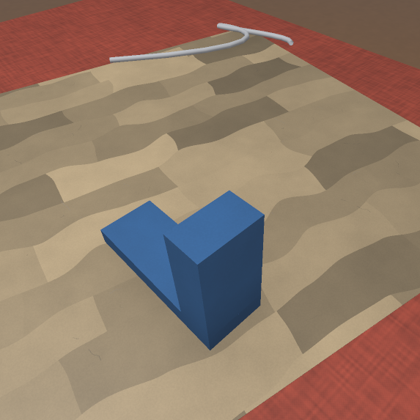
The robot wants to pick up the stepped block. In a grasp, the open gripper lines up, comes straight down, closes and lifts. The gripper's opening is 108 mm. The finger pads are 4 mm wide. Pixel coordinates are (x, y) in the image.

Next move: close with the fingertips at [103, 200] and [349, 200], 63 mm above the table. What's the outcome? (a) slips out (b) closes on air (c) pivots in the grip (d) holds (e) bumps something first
a
